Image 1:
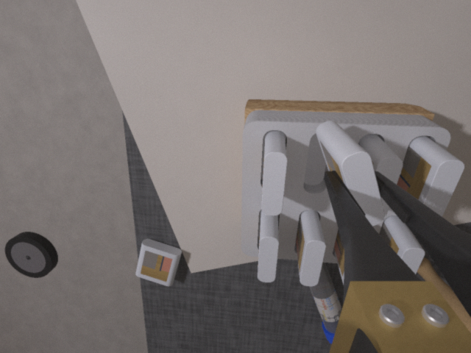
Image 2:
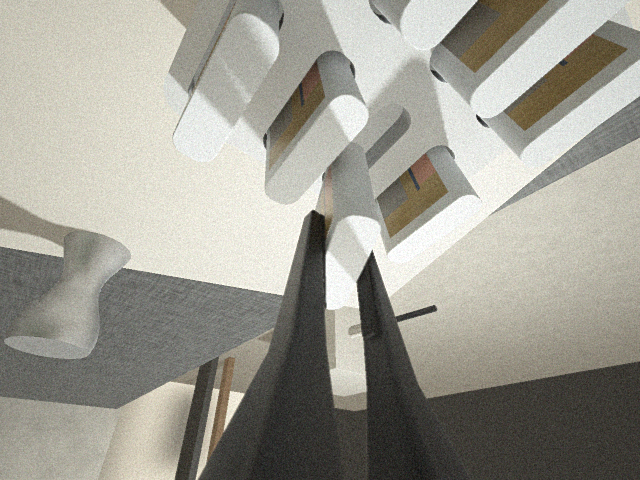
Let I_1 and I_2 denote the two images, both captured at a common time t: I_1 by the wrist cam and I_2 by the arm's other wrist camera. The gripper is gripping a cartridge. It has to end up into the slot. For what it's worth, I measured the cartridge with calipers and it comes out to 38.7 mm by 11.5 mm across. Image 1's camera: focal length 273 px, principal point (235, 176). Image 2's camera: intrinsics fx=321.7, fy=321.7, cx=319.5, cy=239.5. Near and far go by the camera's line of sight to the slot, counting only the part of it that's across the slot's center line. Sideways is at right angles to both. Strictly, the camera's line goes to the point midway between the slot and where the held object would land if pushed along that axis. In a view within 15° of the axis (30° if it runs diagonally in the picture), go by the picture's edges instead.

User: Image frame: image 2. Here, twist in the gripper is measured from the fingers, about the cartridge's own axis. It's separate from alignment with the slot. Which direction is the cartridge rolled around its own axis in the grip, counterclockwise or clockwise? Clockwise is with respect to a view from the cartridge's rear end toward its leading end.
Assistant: Counterclockwise
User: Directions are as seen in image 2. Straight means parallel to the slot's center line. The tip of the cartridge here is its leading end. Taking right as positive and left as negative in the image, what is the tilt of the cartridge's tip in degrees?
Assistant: 3.8°
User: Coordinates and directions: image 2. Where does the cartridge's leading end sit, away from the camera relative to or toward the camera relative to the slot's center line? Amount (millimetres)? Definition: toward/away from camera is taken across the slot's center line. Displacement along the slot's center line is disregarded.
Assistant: Away, 3.8 mm
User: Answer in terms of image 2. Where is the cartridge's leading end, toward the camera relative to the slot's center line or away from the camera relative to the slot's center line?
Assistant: Away
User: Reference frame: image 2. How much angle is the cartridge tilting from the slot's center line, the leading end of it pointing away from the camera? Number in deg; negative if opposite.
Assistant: +5.1
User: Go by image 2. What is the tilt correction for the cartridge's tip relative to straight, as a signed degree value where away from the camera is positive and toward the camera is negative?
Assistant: -5.1°
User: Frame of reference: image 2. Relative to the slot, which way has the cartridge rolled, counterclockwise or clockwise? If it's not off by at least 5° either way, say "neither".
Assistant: Counterclockwise
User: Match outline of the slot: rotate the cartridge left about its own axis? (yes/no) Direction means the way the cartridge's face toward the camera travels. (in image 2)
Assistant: No
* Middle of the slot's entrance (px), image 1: (318, 164)
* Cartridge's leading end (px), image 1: (334, 153)
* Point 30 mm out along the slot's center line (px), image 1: (327, 190)
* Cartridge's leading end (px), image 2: (336, 189)
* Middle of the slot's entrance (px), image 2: (363, 152)
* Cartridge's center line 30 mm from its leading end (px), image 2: (340, 246)
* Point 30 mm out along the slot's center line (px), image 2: (381, 203)
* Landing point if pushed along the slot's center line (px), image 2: (332, 170)
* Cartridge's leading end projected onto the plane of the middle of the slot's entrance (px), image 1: (330, 144)
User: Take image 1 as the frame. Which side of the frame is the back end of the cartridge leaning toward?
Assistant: Right
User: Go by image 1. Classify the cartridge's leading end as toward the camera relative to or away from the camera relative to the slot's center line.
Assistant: Toward
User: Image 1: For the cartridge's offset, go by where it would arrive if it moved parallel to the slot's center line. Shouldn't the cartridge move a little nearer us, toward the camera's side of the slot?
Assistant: No
